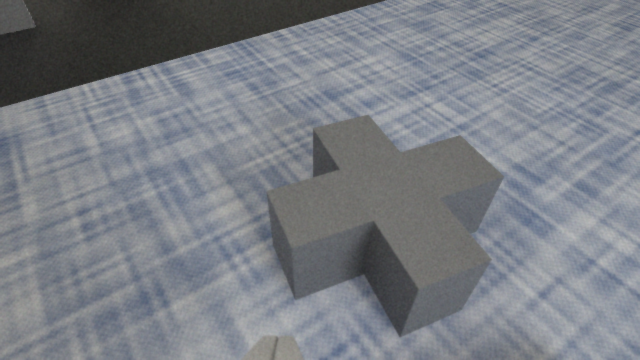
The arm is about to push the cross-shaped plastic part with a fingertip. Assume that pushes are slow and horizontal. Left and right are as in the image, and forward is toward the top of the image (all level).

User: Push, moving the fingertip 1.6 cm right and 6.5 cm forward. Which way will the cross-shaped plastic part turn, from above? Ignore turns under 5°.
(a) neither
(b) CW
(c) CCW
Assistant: b

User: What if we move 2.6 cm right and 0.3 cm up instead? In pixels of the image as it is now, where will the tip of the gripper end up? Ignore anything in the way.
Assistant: [371, 337]

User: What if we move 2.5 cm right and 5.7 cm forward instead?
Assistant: [352, 194]
